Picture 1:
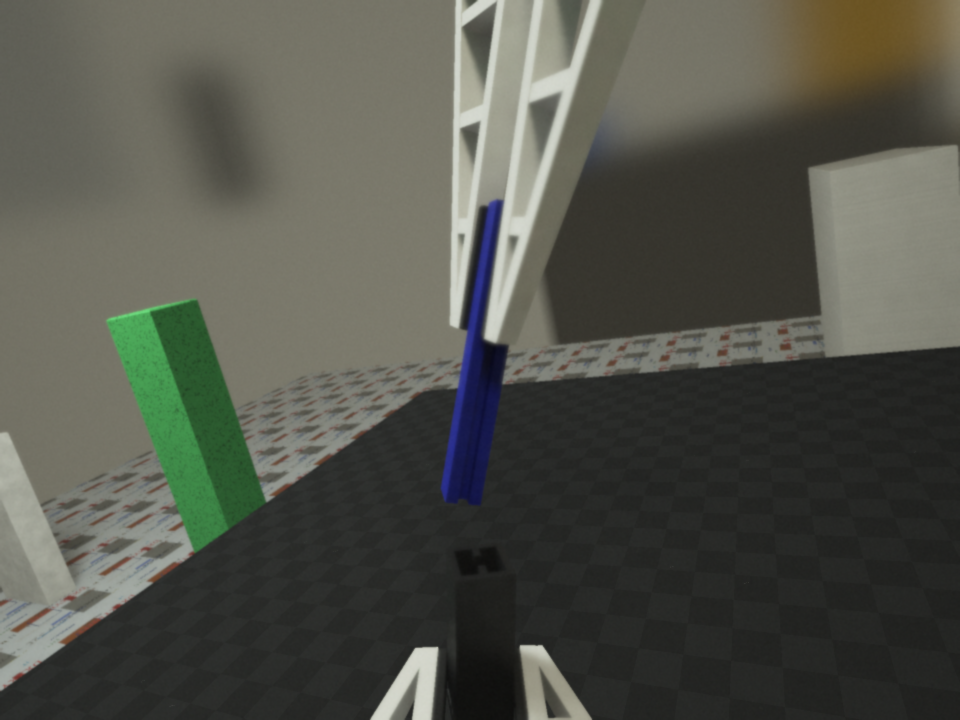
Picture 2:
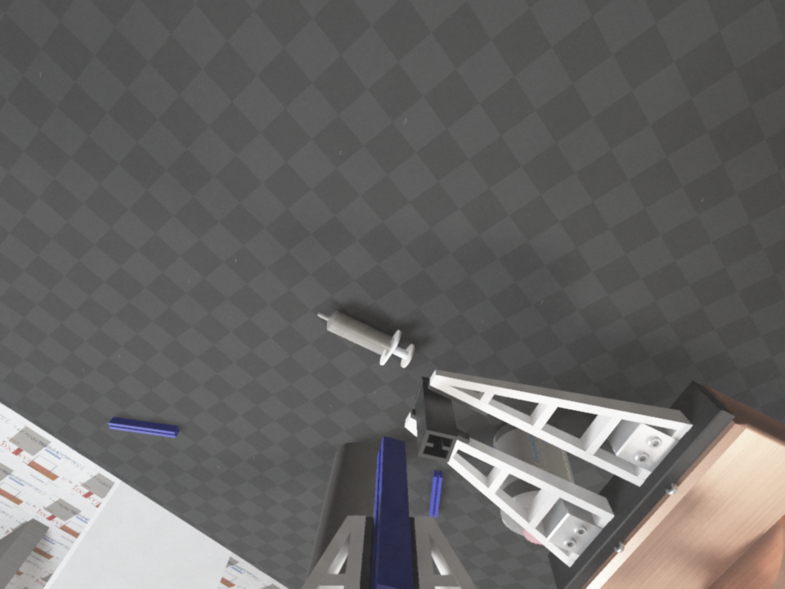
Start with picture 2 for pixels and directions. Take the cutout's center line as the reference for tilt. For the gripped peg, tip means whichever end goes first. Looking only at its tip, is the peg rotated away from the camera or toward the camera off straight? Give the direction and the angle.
Away from the camera, 10°
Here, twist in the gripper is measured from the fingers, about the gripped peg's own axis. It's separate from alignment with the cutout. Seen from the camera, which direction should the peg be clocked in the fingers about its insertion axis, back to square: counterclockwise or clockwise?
counterclockwise
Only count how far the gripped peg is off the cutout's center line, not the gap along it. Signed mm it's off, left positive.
16.1 mm
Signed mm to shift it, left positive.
-16.1 mm
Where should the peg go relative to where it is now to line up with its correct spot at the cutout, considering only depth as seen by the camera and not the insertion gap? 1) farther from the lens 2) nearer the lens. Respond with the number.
1
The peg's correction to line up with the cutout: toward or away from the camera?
Away
